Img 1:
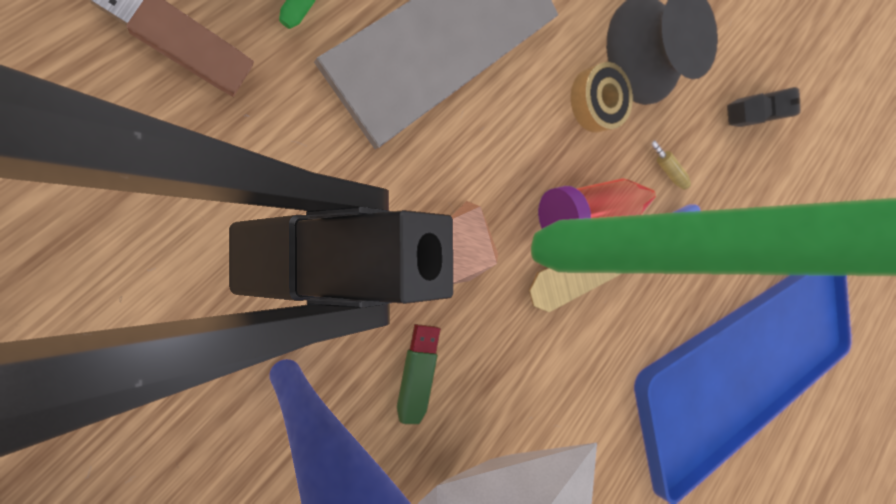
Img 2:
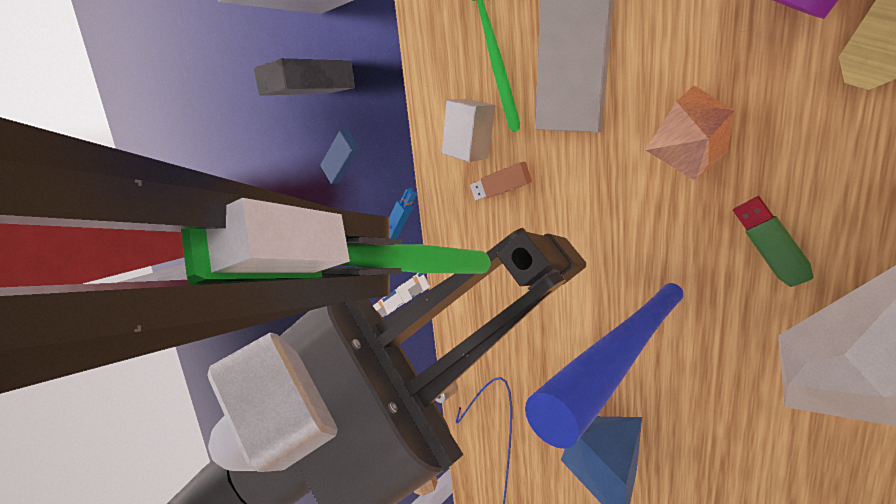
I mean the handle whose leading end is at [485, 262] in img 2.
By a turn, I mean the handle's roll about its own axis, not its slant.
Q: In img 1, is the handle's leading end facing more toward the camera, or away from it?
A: Away
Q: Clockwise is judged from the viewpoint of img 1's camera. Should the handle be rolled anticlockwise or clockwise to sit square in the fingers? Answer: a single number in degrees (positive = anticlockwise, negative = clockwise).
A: -14.5
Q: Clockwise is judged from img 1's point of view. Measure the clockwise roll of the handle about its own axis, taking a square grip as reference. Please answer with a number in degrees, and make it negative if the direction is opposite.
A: -14.5
